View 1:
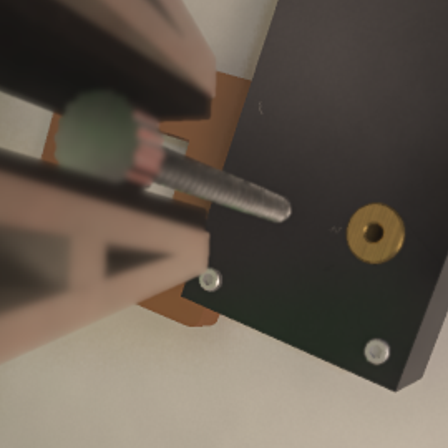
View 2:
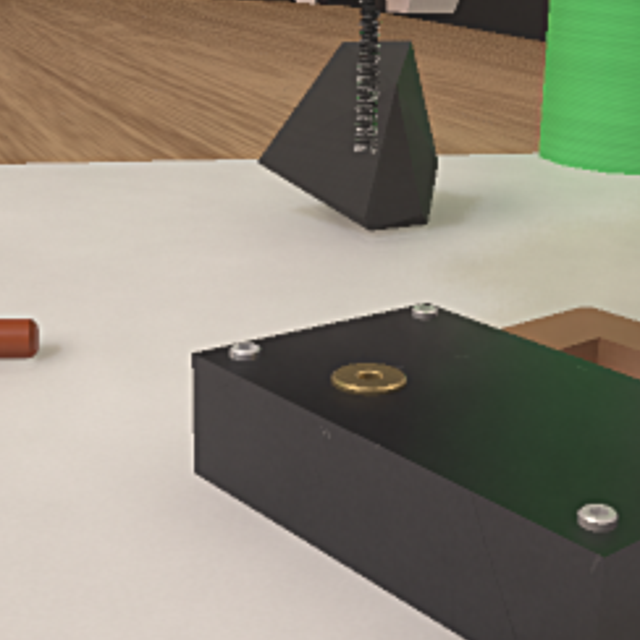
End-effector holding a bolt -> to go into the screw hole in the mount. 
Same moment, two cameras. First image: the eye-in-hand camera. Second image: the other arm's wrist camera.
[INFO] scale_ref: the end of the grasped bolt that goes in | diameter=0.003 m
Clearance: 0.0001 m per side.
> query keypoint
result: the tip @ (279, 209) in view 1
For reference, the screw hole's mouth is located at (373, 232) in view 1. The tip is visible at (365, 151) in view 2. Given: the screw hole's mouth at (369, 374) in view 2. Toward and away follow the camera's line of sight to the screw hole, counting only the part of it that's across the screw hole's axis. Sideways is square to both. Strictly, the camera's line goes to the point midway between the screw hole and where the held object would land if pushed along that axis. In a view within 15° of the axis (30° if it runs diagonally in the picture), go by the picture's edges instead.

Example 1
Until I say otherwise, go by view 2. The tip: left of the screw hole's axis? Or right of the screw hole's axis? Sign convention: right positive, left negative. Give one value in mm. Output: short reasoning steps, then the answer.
Tip at (365, 151), screw hole at (369, 374)
Gap along the axis ≈ 31.5 mm
Pushed straight in, it lands at (359, 371)
Its miss has a component of 10.2 px left
Scale that way ≈ 7.12 px/mm
Offset = 10.2 / 7.12 = 1.4 mm
So: -1.4
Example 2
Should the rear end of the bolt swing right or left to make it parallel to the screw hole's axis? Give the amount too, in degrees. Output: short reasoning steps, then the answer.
Tip at (365, 151)
10 mm back along its center line: (368, 75)
If it were straight, that would be at (368, 75)
The difference has a component of 0.0 px right
At about 7.72 px/mm, that's 0.0 / 7.72 = 0.0 mm
Its rear end leans asin(0.0 / 10) = 0° that way
So: 0°
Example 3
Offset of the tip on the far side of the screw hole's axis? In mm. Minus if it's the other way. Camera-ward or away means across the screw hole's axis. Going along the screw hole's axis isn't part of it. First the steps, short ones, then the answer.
View 2: tip at (365, 151), screw hole at (369, 374)
View 1: tip at (279, 209), screw hole at (373, 232)
Let g be the gap along the axis, d the offset away from view 2's camera, and s the offset to the right in view 2
s ≈ -1.4 mm
In view 2 it looks 30.0 mm out along the axis: 0.94 g + 0.35 d = 30.0
In view 1 it looks 1.9 mm across the axis (down is positive): 0.8 d - 0.6 s = 1.9
Solving: g = 31.4 mm, d = 1.3 mm
So: 1.3
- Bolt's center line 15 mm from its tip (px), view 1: (192, 177)
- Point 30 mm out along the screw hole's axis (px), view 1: (289, 195)
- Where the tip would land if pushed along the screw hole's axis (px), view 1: (371, 243)
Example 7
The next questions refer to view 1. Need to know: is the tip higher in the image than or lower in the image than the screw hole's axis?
Lower
